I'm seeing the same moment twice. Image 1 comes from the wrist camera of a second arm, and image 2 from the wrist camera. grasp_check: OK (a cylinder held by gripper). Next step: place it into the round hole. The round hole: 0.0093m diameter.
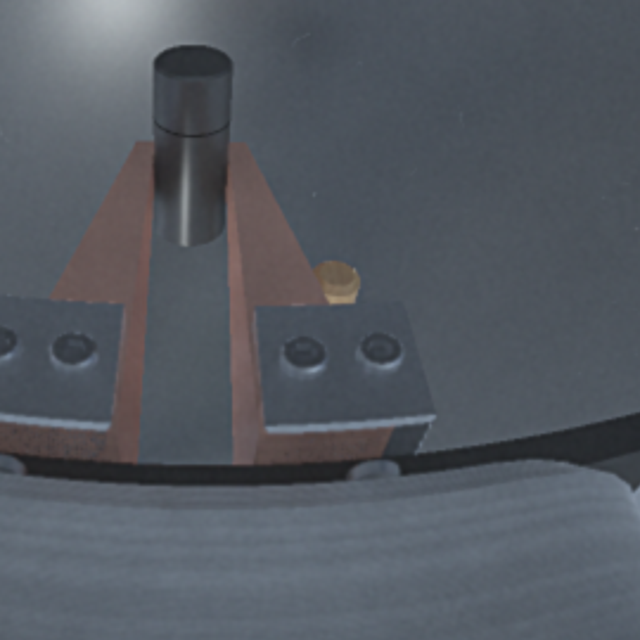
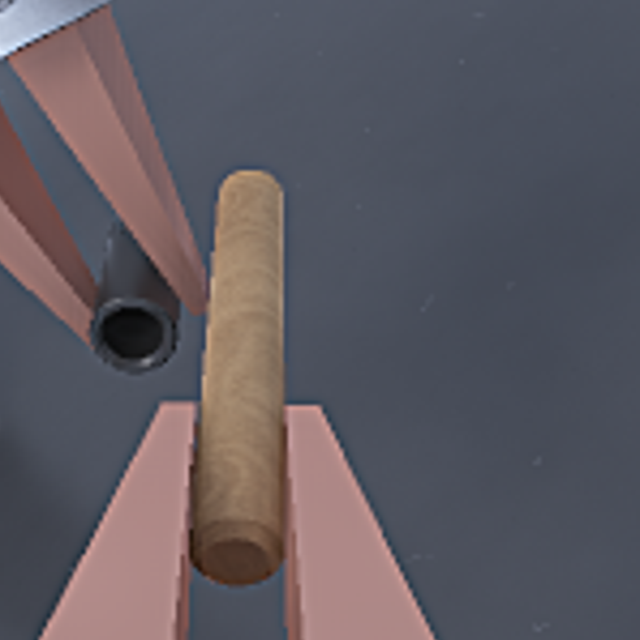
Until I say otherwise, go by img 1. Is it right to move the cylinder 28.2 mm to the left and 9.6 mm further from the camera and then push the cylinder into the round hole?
Not yet. Tilt the cylinder's back end 3 deg to the right and 2 deg nearer to the camera, pivoting on its leading end. Then make that move, and guide it straight in.
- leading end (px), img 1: (337, 273)
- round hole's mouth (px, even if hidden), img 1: (189, 224)
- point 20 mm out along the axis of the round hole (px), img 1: (188, 296)
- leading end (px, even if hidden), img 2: (251, 193)
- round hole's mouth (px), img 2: (132, 337)
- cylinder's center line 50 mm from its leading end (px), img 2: (242, 413)
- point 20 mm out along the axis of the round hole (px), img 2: (121, 412)
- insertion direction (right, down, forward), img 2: [0.02, -0.41, 0.91]
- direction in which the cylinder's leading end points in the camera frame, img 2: [0.04, -0.46, 0.88]
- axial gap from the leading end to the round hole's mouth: 0.3 mm
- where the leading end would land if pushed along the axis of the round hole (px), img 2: (251, 192)
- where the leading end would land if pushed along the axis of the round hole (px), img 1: (337, 272)
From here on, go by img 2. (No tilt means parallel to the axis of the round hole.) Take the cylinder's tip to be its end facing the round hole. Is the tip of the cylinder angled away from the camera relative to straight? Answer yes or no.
no
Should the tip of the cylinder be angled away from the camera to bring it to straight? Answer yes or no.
yes
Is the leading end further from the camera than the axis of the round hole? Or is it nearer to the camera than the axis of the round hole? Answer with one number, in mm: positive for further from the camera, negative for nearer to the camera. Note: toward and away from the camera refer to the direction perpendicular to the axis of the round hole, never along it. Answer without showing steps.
-25.6
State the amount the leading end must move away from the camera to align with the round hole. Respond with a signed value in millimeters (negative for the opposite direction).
25.6
